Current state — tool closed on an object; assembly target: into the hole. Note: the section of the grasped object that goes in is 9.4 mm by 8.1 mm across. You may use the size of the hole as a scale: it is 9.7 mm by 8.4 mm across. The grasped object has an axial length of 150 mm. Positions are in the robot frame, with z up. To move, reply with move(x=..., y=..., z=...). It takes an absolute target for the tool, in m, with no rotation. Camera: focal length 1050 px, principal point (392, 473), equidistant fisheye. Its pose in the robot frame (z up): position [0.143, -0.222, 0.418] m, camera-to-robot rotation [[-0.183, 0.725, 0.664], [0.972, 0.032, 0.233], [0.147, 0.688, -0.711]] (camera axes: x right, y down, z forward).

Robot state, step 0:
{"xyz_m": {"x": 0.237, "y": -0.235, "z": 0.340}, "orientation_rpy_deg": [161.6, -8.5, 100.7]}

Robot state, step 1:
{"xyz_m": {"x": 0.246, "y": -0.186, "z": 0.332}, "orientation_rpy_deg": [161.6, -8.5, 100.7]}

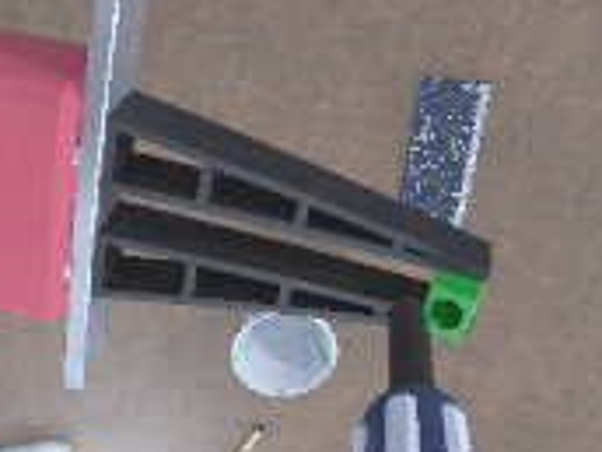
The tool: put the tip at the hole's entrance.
move(x=0.246, y=-0.176, z=0.331)
